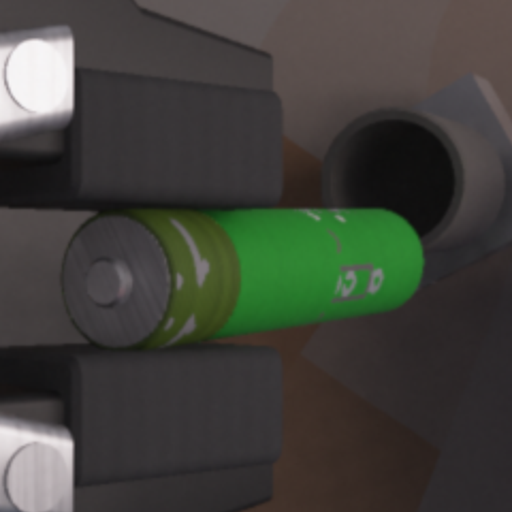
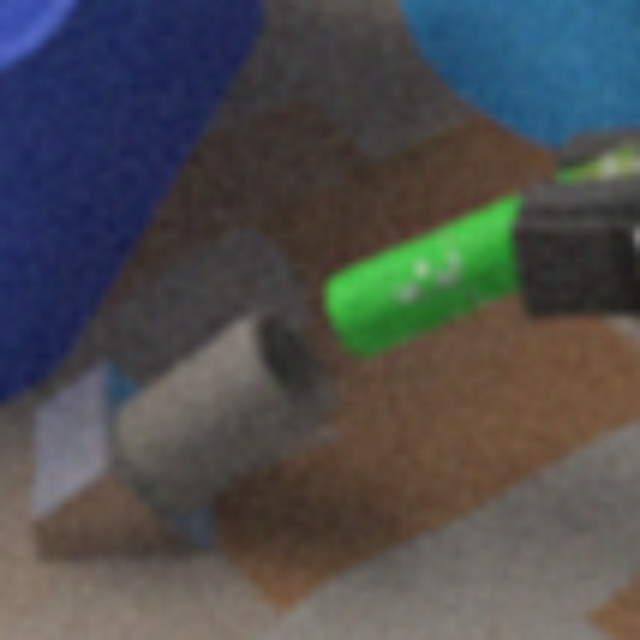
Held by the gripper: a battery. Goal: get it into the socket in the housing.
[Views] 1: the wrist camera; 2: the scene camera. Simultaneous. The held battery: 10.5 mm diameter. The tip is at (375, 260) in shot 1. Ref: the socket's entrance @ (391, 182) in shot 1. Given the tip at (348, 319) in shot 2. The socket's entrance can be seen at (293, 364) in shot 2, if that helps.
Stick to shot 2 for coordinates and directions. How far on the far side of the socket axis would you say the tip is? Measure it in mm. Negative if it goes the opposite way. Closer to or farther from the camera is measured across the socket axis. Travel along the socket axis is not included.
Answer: 8.0
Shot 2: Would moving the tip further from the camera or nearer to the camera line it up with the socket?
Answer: Nearer
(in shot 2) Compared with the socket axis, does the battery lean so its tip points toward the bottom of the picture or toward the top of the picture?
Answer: Up
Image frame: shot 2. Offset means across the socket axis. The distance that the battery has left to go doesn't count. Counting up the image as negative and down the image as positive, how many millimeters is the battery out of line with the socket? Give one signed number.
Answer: -0.7 mm
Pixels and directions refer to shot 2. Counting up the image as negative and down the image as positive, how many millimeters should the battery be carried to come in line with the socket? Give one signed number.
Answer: +0.7 mm
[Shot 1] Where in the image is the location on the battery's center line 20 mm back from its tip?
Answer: (277, 268)
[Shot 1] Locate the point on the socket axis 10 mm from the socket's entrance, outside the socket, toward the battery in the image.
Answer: (365, 180)
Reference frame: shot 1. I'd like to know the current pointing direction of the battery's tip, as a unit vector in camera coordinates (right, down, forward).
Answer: [0.58, -0.05, 0.81]
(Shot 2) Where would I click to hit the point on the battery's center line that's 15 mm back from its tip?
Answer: (450, 273)
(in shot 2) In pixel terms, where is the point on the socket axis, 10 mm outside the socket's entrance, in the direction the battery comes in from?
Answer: (354, 322)
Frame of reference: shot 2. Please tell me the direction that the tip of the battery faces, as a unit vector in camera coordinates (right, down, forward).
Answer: [-0.85, 0.43, 0.31]
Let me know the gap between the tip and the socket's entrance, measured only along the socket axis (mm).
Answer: 6.0 mm
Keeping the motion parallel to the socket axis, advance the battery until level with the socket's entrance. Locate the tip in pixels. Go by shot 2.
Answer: (312, 344)
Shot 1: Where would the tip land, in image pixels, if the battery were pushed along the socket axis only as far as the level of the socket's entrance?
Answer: (390, 258)
